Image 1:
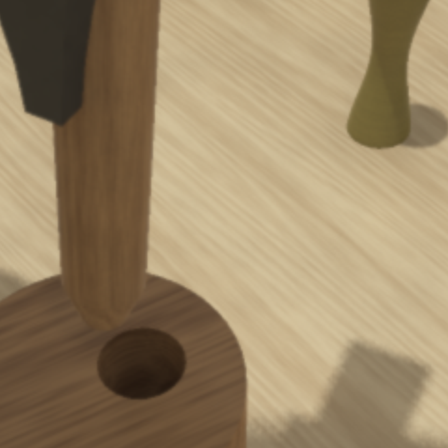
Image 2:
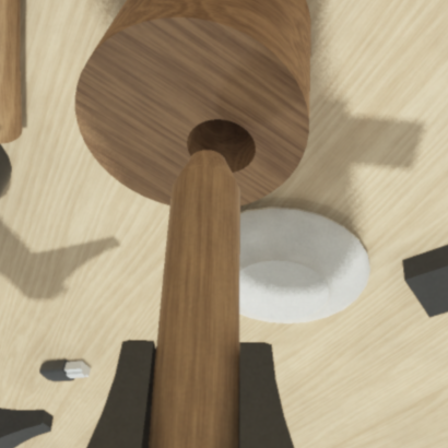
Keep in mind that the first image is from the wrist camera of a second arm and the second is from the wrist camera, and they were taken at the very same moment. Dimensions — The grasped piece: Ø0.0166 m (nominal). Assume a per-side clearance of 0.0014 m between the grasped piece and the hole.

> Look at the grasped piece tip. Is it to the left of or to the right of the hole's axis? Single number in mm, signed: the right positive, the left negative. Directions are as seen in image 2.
-2.6

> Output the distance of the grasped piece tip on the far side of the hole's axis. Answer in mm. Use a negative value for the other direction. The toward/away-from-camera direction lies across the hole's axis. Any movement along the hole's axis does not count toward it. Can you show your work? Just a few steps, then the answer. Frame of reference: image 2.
Image 2: leading end at (207, 163), hole at (221, 147)
Image 1: leading end at (103, 313), hole at (141, 362)
Let g be the gap along the axis, d the offset away from image 2's camera, and s the offset to the right in image 2
s ≈ -2.6 mm
In image 2 it looks 4.7 mm out along the axis: 0.64 g + 0.77 d + 0.01 s = 4.7
In image 1 it looks 10.9 mm out along the axis: 0.61 g - 0.56 d + 0.56 s = 10.9
Solving: g = 14.7 mm, d = -6.1 mm
=> -6.1

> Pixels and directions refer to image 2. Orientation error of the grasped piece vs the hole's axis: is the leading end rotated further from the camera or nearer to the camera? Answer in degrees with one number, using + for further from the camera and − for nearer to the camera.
-4

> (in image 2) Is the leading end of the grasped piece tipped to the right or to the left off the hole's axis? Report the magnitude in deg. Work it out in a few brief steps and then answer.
Leading end at (207, 163)
50 mm back along its center line: (198, 342)
If it were straight, that would be at (169, 329)
The difference has a component of 30.9 px to the right
At about 5.06 px/mm, that's 30.9 / 5.06 = 6.1 mm
Its back end leans asin(6.1 / 50) = 7° that way, so its leading end points to the left
=> 7 degrees left
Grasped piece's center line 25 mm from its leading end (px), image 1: (103, 217)
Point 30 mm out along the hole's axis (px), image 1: (126, 265)
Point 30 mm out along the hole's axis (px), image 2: (204, 224)
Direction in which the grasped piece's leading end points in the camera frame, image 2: [0.01, -0.79, 0.62]
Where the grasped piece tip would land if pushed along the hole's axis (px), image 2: (215, 128)
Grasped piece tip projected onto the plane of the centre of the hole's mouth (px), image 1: (112, 358)

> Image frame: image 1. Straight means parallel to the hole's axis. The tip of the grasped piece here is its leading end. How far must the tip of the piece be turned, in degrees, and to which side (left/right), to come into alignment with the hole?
8 degrees, right

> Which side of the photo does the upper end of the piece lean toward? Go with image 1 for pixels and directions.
The right.
